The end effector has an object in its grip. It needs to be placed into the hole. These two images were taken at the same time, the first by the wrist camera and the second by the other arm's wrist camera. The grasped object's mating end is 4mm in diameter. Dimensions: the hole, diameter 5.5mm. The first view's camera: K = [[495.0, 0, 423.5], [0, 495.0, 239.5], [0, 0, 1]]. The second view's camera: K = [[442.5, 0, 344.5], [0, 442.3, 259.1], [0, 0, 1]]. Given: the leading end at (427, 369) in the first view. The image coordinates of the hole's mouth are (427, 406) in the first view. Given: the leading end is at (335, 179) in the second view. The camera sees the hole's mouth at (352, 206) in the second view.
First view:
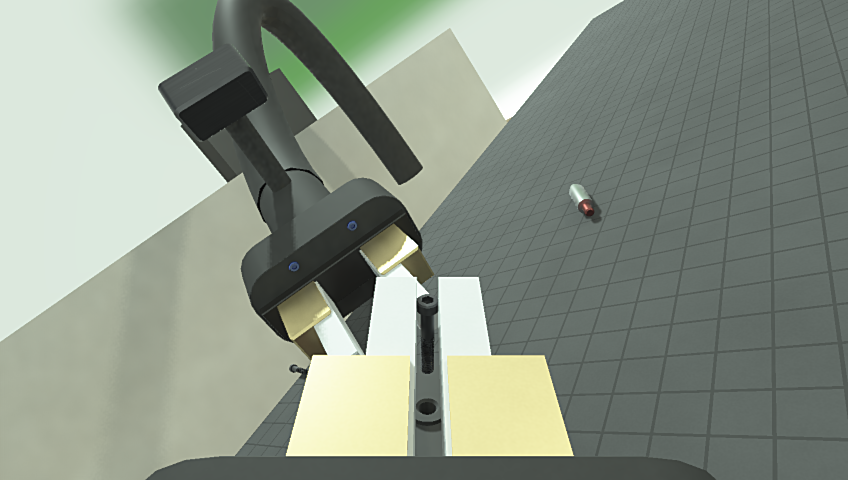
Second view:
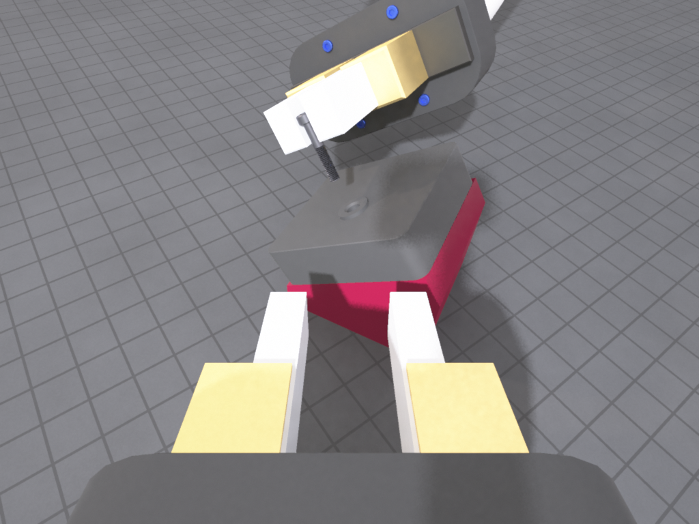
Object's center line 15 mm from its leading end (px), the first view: (427, 330)
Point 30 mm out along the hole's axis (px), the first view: (427, 323)
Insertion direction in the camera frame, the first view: [0.00, 0.91, 0.41]
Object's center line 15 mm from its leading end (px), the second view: (317, 142)
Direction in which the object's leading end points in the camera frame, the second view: [0.42, 0.82, 0.40]
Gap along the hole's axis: 13 mm
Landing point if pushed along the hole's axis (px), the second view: (351, 208)
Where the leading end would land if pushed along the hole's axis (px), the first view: (427, 404)

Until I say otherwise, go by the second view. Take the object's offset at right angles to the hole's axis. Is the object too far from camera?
No

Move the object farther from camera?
Yes

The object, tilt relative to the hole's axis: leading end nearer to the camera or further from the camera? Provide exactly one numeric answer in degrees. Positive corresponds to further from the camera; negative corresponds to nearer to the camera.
-6

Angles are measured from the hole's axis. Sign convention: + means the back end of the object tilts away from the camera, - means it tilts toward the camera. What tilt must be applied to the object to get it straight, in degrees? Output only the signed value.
-6

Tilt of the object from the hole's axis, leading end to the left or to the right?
Left

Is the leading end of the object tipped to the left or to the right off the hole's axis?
Left
